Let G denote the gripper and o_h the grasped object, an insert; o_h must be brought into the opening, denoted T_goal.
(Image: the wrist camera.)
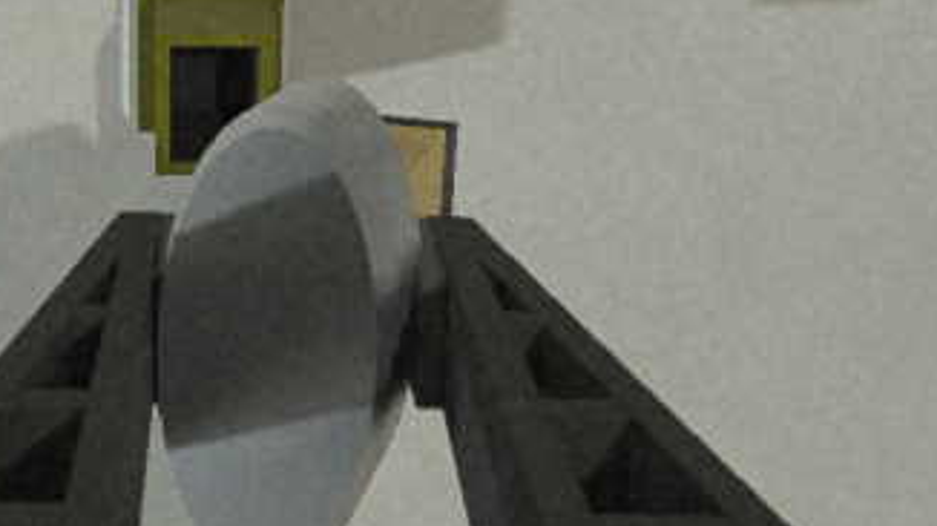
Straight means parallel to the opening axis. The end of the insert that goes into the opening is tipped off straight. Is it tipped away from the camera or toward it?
away
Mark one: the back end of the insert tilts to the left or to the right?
left
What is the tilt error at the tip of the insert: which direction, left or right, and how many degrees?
Right, 15°
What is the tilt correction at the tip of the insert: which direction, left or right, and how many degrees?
Left, 15°
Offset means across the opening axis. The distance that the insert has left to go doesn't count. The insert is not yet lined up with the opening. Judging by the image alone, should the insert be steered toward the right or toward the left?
Toward the left
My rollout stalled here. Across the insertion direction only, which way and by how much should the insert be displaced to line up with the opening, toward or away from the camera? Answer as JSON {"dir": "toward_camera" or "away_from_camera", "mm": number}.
{"dir": "toward_camera", "mm": 6}
